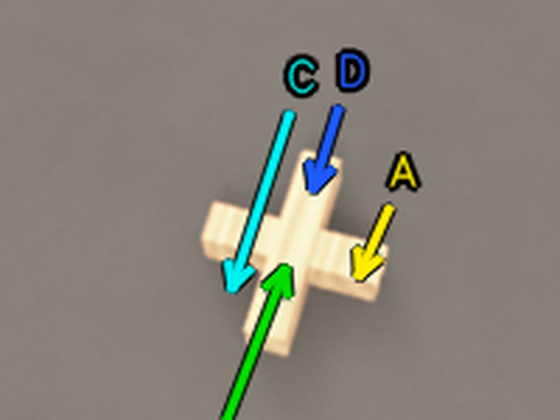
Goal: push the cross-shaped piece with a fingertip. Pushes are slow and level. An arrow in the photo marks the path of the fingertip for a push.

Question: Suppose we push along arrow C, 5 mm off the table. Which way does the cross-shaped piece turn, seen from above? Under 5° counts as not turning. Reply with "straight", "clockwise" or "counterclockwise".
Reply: counterclockwise

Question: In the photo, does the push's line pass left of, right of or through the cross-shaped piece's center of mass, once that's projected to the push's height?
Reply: Left of it

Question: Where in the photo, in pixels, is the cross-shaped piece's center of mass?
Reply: [294, 252]

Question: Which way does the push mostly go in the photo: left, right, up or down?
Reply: down

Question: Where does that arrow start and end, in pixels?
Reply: From [289, 114] to [232, 287]
